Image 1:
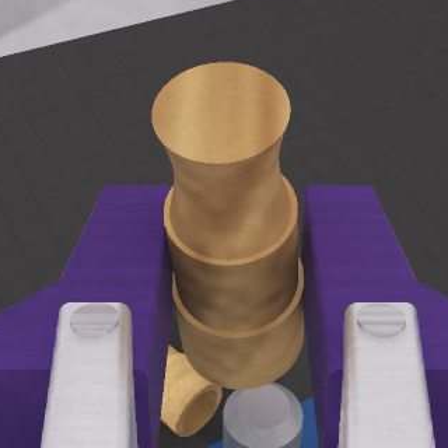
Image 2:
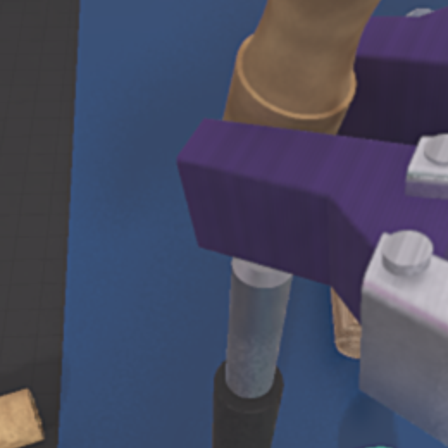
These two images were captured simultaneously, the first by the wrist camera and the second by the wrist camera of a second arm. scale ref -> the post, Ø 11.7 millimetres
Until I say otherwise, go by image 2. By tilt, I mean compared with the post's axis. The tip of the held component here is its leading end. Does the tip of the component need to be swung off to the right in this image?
Yes.
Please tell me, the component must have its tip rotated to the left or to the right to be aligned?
To the right.
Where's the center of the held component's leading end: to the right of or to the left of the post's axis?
left
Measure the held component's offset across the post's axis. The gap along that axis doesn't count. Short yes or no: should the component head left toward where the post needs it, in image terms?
No
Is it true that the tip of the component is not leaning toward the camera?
Yes
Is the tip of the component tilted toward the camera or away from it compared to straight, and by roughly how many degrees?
Away from the camera, 7°
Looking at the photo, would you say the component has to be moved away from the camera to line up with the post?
Yes
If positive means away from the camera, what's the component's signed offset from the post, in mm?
-2 mm
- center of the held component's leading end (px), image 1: [242, 332]
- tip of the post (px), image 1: [263, 405]
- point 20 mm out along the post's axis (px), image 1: [267, 312]
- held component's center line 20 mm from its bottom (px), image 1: [234, 249]
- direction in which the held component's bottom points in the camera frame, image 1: [0.05, 0.68, 0.73]
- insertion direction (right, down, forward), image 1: [-0.01, 0.81, 0.59]
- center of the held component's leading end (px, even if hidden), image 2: [250, 211]
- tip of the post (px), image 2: [263, 256]
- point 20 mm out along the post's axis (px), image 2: [274, 170]
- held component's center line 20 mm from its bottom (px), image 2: [280, 121]
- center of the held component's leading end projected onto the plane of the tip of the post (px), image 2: [245, 264]
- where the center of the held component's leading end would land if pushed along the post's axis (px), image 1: [241, 392]
